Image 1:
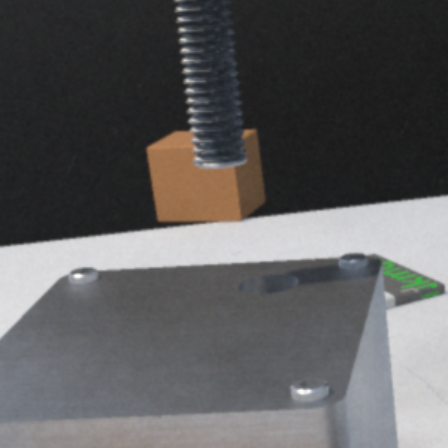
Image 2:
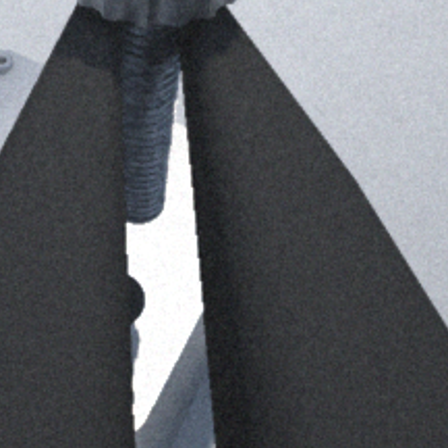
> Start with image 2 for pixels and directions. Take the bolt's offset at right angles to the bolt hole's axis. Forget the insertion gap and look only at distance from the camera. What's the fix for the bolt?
Move it toward the camera.

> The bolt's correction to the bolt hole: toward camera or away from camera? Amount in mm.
Toward camera, 5.2 mm.

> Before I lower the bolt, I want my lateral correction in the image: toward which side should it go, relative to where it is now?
The left.
